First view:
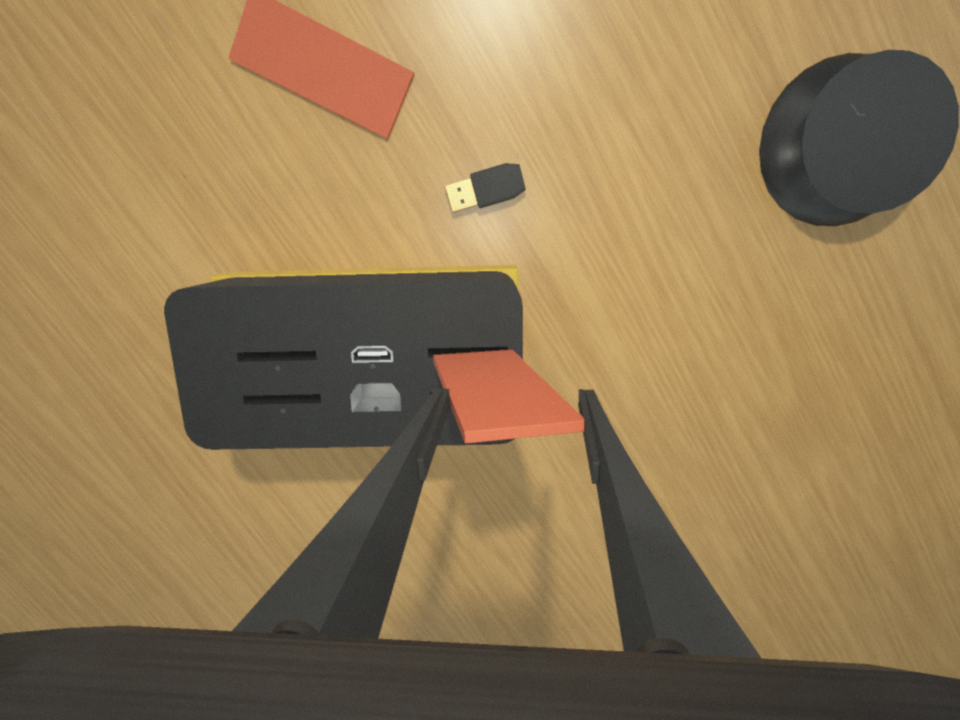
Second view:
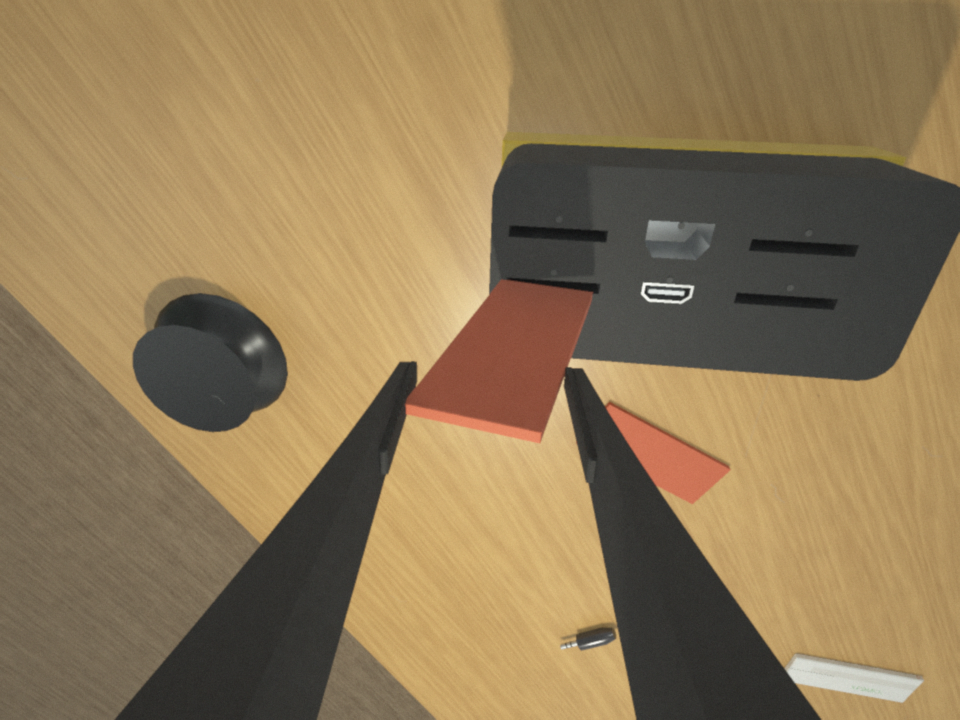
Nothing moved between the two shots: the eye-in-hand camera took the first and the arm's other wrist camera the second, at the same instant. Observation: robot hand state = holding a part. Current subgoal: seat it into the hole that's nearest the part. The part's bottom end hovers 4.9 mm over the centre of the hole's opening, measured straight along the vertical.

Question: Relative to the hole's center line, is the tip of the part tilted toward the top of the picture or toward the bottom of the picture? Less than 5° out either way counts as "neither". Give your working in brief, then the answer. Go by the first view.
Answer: Tip at [473, 356]
50 mm back along its center line: [503, 398]
If it were straight, that would be at [469, 400]
The difference has a component of 0.3 px toward the top of the picture
At about 3.37 px/mm, that's 0.3 / 3.37 = 0.1 mm
Its back end leans asin(0.1 / 50) = 0° that way
Answer: neither
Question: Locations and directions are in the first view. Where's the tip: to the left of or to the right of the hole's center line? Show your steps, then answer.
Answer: Tip at [473, 356], hole at [467, 352]
Gap along the axis ≈ 4.9 mm
Pushed straight in, it lands at [473, 353]
Its miss has a component of 5.9 px right
Scale that way ≈ 2.63 px/mm
Offset = 5.9 / 2.63 = 2.2 mm
Answer: Right
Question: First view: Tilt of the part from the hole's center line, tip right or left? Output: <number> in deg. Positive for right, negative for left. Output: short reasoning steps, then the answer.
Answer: Tip at [473, 356]
50 mm back along its center line: [503, 398]
If it were straight, that would be at [469, 400]
The difference has a component of 34.4 px right
At about 3.55 px/mm, that's 34.4 / 3.55 = 9.7 mm
Its back end leans asin(9.7 / 50) = 11° that way, so its tip points left
Answer: -11
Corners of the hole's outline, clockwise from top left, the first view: [427, 348], [508, 346], [508, 356], [428, 357]
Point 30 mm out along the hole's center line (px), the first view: [464, 374]
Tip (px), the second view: [545, 289]
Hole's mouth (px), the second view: [552, 285]
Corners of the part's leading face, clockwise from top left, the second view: [501, 279], [592, 292], [591, 300], [500, 287]
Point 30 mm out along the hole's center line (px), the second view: [552, 326]
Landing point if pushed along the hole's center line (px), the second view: [545, 284]
